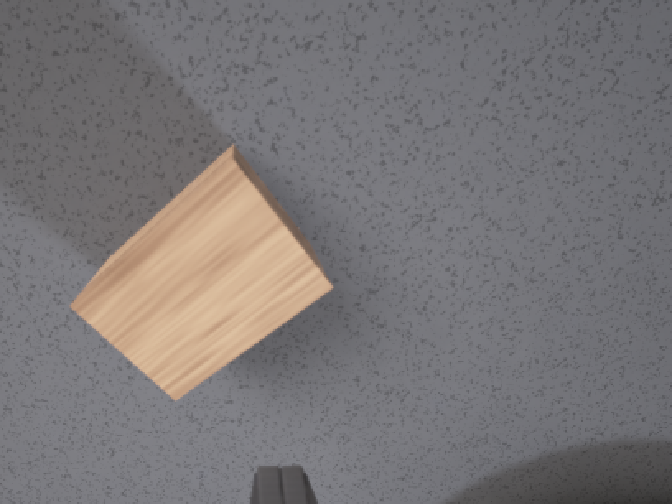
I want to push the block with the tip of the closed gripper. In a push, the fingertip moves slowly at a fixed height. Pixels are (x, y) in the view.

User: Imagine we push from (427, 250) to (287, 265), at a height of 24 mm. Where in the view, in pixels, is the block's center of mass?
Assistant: (204, 271)

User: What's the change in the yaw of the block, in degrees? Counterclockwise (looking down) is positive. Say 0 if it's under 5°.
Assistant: 0
